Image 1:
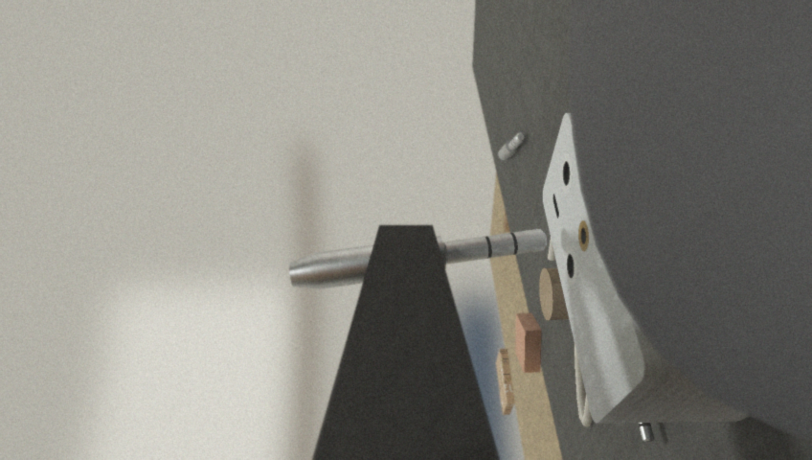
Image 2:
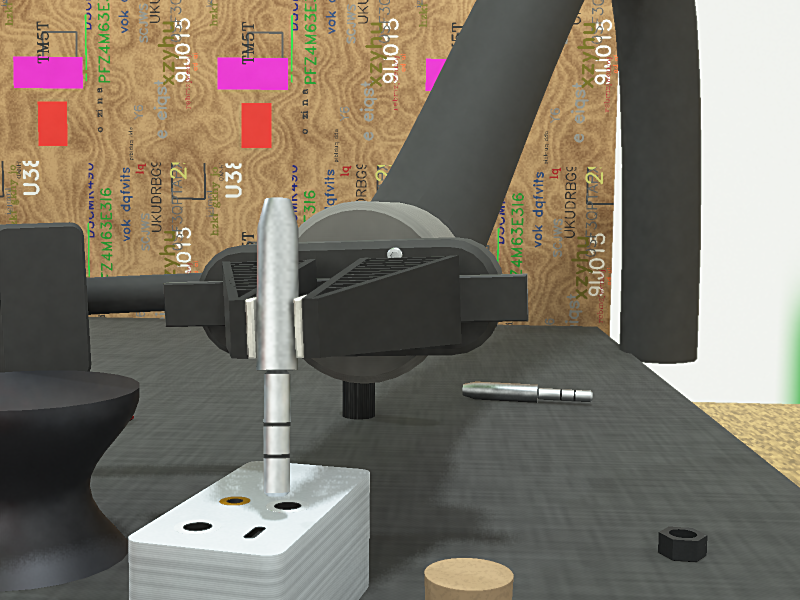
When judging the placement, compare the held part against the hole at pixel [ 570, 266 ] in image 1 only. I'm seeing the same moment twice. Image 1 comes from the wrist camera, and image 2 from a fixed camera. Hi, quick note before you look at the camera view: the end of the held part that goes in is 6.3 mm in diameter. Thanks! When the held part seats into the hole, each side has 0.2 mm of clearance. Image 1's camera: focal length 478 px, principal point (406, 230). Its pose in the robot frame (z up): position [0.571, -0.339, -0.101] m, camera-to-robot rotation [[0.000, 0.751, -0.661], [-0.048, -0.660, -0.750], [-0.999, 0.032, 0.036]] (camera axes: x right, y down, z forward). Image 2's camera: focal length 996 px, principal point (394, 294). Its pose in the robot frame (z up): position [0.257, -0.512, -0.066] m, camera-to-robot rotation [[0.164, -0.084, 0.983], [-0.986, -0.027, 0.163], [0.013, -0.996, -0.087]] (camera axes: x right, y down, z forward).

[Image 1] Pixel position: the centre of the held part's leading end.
(543, 239)

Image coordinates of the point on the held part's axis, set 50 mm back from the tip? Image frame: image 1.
(371, 263)

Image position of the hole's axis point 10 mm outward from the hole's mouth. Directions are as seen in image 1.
(533, 267)

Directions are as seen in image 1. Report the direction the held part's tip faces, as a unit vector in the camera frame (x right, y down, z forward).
[0.98, -0.13, 0.12]

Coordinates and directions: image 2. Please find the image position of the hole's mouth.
(287, 506)

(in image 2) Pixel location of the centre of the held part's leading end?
(276, 495)

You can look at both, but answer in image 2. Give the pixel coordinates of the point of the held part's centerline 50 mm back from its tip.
(277, 287)

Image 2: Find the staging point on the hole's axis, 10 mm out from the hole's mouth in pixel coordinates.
(287, 466)

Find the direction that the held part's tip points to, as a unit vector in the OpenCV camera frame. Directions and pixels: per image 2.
[0.01, 1.00, -0.10]

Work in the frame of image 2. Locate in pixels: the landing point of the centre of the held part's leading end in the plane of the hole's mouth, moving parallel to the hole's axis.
(276, 517)

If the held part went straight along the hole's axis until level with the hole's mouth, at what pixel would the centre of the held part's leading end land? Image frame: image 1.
(562, 238)

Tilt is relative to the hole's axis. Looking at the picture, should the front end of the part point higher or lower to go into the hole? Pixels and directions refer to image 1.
lower

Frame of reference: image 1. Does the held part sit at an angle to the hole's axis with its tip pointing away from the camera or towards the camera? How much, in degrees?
Away, 9°

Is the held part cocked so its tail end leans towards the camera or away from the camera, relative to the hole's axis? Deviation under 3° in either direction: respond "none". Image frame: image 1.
Towards

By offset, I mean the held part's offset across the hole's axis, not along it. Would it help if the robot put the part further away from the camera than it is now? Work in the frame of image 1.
No

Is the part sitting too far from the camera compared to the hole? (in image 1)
Yes

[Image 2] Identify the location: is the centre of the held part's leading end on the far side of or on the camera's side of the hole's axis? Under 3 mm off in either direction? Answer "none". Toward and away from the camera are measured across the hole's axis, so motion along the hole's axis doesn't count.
Camera's side

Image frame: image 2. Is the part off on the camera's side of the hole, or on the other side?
the camera's side
